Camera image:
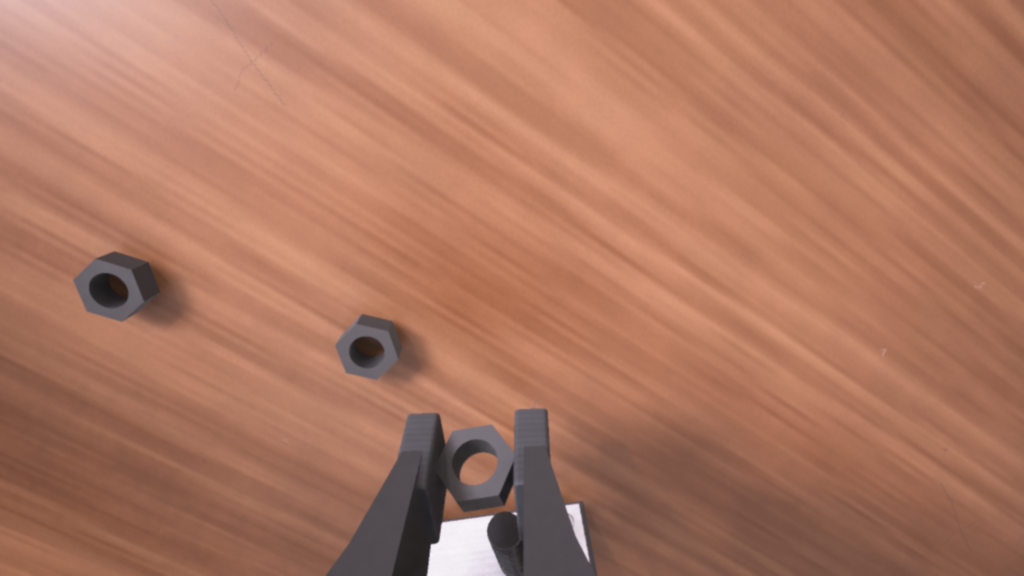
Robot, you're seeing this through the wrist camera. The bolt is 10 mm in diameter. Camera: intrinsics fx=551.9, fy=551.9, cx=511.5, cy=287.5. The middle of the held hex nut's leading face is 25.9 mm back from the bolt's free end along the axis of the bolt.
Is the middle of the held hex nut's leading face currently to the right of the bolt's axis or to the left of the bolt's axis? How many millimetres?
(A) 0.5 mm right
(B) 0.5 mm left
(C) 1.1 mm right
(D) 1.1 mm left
D

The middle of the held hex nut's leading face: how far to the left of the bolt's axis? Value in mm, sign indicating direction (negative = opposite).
1.1

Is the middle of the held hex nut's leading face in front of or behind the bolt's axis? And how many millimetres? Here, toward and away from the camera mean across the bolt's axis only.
6.9 mm behind

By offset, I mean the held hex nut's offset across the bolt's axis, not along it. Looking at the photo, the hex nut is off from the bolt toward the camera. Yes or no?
No

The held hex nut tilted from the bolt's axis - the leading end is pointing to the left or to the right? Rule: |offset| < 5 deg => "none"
none

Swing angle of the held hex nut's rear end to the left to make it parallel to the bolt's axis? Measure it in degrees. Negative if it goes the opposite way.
-4

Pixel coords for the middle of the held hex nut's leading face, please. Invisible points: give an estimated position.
(481, 474)

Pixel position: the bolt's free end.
(504, 530)

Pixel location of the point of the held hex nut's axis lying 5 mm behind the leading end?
(477, 466)

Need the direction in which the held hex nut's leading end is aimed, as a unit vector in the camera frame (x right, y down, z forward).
[0.13, 0.59, 0.79]

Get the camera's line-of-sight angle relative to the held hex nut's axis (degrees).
21

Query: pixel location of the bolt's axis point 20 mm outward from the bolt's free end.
(497, 508)

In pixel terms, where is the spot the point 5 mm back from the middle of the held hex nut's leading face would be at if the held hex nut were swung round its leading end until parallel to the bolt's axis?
(479, 466)

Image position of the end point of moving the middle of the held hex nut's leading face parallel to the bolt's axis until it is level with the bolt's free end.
(492, 506)
